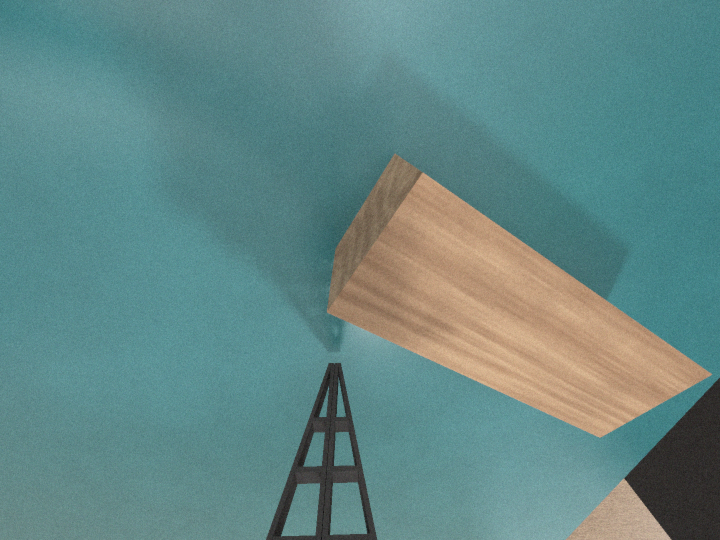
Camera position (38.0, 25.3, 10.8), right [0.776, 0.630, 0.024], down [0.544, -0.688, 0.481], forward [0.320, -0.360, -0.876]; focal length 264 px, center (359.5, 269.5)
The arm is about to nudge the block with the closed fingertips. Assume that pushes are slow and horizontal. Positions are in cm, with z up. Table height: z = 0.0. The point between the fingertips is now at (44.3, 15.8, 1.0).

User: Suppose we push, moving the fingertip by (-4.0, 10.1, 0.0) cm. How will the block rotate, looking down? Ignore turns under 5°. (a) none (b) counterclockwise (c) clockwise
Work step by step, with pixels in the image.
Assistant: The push goes from (335, 368) to (415, 156).
In the image, it goes mostly up.
The center of mass is at (504, 305). Projected to the push's height, it's at (489, 287).
The push's line passes left of the center of mass.
Pushing up, left of the center of mass, turns it clockwise.
Answer: c
